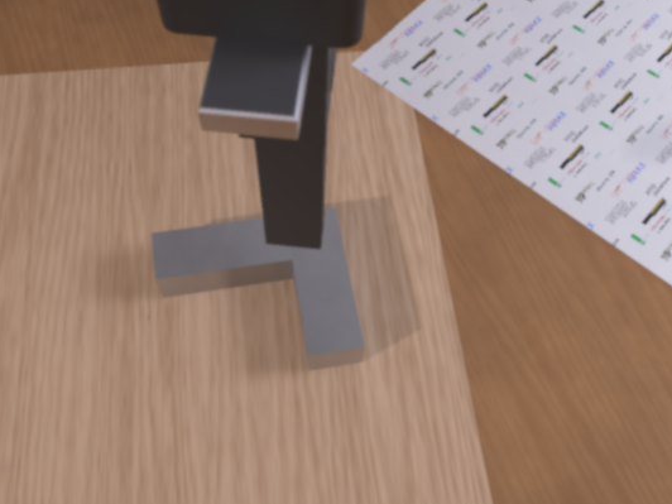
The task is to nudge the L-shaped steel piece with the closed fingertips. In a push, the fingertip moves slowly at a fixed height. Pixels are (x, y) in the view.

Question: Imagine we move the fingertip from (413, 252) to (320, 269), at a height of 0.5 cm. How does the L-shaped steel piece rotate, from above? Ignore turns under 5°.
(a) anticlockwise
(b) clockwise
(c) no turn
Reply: c
